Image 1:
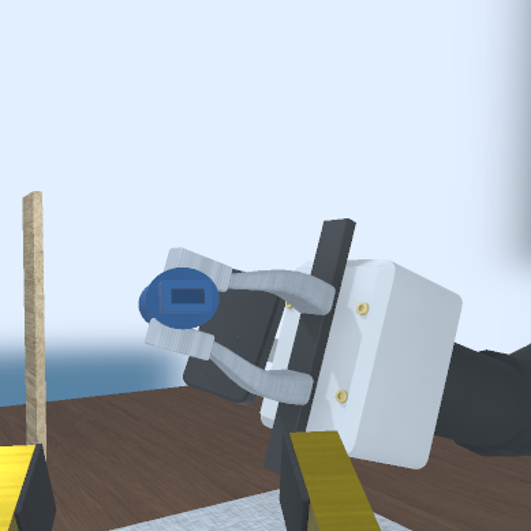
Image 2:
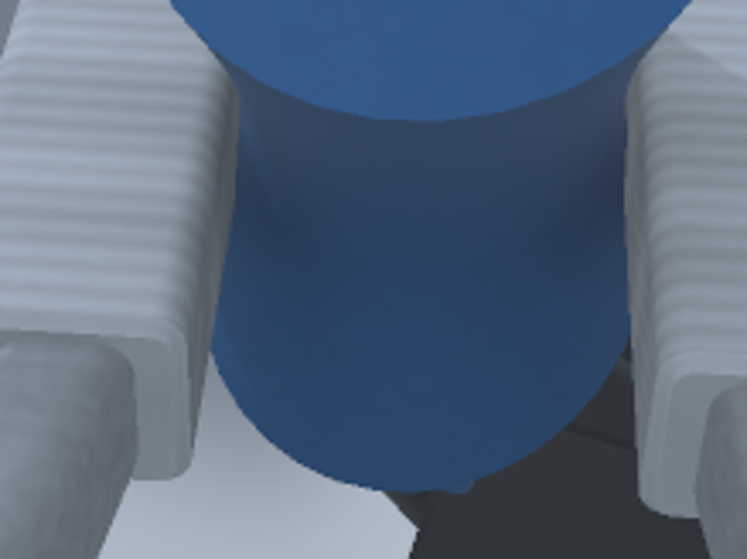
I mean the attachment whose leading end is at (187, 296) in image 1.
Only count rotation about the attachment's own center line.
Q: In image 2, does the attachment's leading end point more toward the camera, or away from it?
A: away
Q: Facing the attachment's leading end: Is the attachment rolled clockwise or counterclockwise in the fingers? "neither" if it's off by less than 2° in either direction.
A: counterclockwise
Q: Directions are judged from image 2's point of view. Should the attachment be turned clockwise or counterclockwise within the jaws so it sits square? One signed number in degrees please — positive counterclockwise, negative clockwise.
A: 16.0
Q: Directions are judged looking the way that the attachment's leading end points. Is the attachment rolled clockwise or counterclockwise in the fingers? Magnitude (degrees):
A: 16.0° clockwise
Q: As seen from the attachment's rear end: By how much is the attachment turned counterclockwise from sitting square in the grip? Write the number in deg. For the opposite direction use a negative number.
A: -16.0
